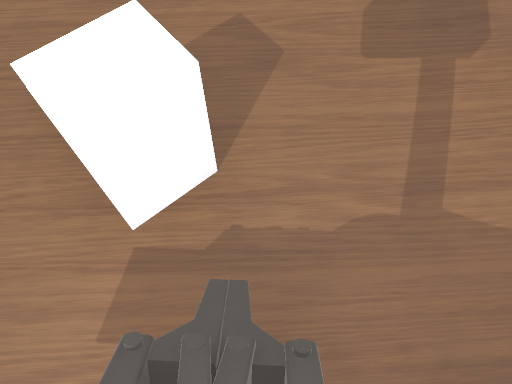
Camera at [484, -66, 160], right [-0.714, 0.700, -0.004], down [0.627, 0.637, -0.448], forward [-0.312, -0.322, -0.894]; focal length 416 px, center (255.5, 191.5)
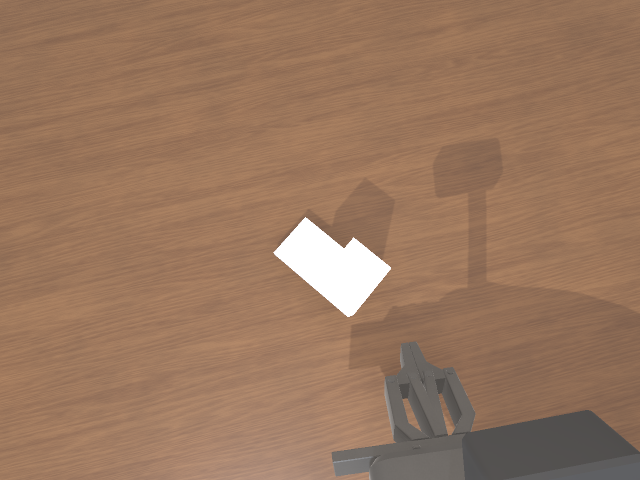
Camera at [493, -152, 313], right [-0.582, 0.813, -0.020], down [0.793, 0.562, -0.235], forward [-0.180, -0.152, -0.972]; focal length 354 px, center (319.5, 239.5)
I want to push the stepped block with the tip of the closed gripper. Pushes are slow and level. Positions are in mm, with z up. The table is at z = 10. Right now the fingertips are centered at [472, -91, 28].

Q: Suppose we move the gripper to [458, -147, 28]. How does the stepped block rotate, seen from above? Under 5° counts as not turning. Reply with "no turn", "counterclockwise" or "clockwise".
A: no turn

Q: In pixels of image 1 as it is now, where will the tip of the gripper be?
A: [151, 168]

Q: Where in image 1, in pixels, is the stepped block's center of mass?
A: [125, 122]

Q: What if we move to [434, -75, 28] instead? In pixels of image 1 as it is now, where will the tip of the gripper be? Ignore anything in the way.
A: [347, 260]

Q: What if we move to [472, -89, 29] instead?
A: [233, 311]

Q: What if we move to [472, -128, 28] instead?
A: [155, 227]

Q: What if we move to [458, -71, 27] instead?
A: [306, 323]
